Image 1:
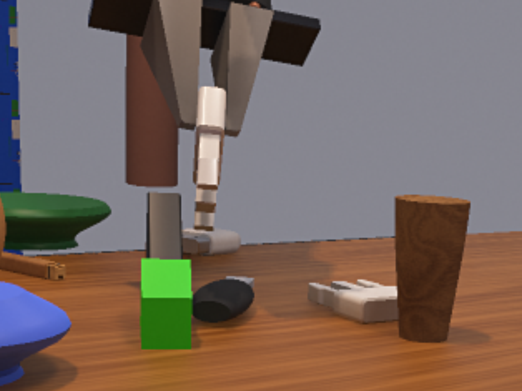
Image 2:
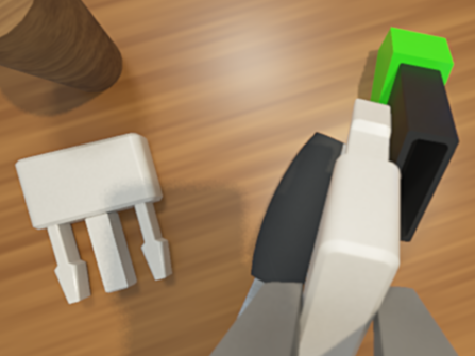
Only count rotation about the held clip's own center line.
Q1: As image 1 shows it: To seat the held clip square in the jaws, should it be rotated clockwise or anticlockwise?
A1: clockwise
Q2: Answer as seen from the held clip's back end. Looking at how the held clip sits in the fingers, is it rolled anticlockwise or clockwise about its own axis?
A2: clockwise
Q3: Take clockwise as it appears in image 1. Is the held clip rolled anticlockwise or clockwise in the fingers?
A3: anticlockwise
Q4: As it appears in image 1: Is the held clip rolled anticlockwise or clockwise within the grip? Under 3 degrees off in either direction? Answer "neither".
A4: anticlockwise
